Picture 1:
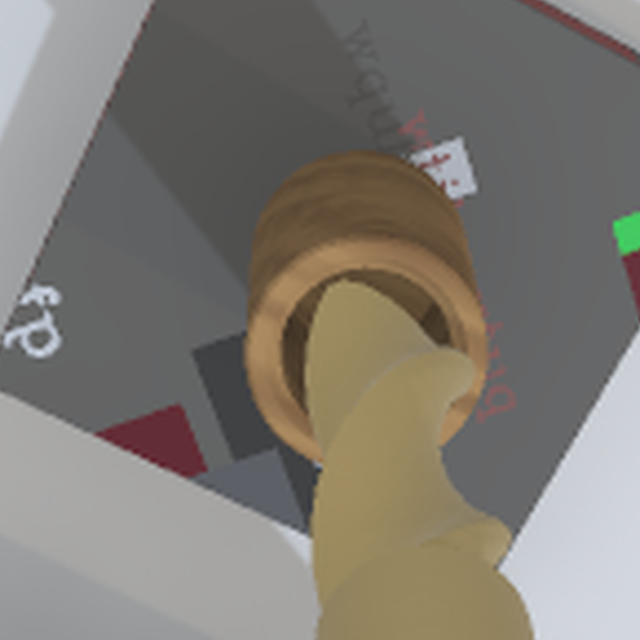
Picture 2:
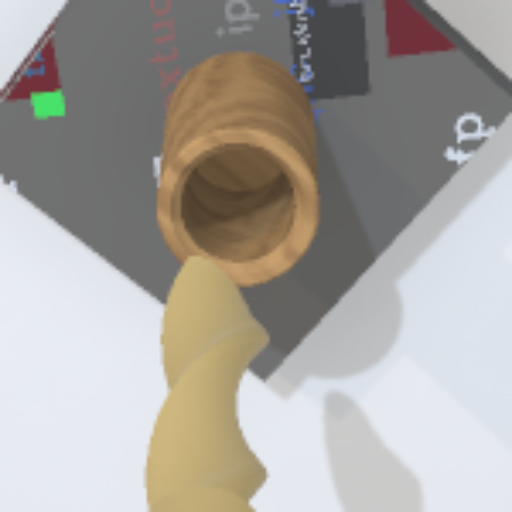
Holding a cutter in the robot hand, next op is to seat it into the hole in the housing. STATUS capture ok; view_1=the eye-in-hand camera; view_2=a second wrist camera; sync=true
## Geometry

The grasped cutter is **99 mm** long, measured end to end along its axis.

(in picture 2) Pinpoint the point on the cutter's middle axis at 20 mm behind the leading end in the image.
(213, 375)

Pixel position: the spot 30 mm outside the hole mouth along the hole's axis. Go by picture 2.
(235, 315)

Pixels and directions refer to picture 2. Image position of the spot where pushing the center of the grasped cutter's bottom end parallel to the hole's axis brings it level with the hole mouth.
(219, 252)

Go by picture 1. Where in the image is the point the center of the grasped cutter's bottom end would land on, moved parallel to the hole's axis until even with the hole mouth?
(380, 289)

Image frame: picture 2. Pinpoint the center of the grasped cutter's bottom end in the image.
(217, 300)

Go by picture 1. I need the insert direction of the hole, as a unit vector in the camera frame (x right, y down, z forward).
[0.00, -0.52, 0.85]

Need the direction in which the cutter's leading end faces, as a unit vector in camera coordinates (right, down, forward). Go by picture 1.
[-0.01, -0.52, 0.85]

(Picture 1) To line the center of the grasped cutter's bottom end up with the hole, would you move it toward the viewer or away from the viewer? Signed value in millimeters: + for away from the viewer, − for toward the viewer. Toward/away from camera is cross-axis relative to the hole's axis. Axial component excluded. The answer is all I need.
5.7

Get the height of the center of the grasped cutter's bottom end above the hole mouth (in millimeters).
14.1

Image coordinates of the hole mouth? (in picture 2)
(238, 210)

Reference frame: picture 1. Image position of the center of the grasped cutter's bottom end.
(385, 343)

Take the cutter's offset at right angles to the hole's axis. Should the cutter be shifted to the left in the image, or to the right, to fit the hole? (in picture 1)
It should be shifted to the left.

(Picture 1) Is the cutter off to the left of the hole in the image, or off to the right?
It's off to the right.

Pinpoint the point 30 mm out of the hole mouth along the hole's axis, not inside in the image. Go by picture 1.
(376, 489)

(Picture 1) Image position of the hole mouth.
(366, 358)
